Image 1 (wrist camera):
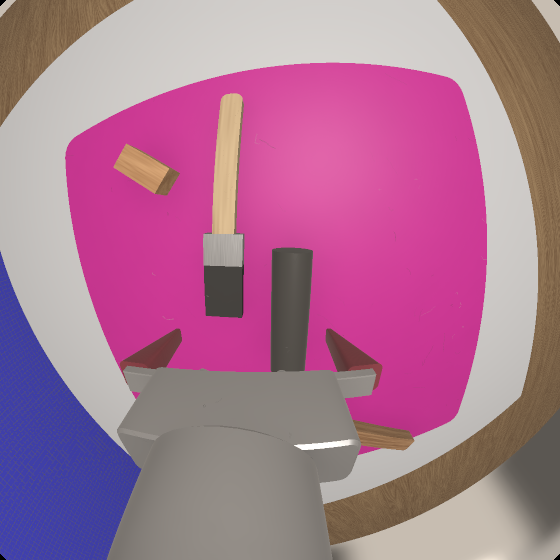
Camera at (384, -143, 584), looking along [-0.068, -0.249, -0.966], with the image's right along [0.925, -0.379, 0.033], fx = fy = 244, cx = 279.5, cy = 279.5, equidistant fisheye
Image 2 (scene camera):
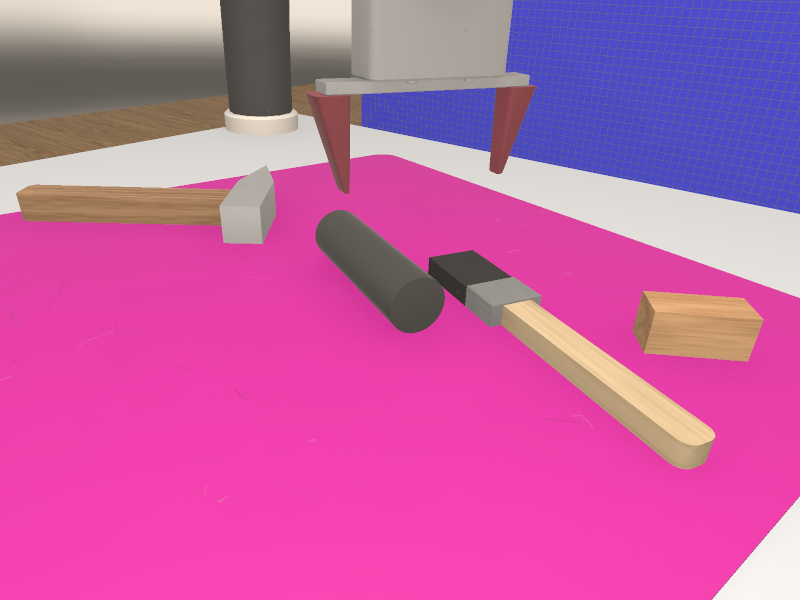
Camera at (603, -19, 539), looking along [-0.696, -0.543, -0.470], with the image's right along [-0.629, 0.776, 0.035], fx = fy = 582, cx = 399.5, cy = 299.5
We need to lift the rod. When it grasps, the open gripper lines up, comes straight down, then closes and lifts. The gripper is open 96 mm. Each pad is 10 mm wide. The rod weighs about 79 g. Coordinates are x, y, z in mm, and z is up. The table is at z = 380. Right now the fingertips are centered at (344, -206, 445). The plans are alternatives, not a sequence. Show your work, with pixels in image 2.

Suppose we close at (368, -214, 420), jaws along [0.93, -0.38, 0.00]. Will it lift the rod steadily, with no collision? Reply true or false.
Open fingertips: (303, 243) and (456, 218)
Their height above the table: 40 mm
Way in: clear.
Between the pads: nothing. They close 8 mm short of it.
Answer: false

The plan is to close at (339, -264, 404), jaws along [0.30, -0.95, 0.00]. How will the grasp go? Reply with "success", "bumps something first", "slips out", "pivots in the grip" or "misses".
Open fingertips: (290, 211) and (424, 234)
Their height above the table: 24 mm
Way in: clear.
The fingers overlap it by 8 mm from their tips.
They meet a corner or a slope.
That's too steep for friction to hold.
Answer: slips out
